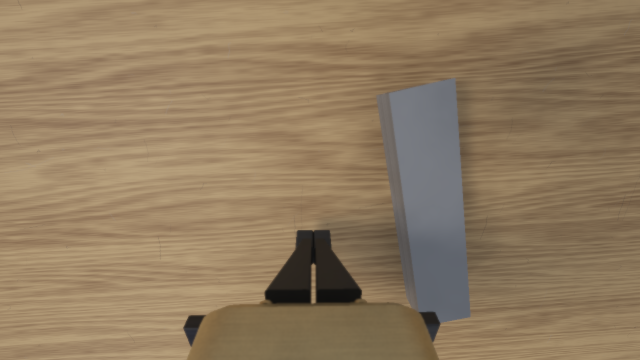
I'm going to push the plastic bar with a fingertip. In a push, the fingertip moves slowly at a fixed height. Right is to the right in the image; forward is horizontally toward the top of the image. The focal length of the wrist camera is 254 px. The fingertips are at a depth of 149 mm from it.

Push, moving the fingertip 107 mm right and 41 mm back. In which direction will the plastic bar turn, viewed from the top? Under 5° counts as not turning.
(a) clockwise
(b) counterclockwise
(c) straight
b
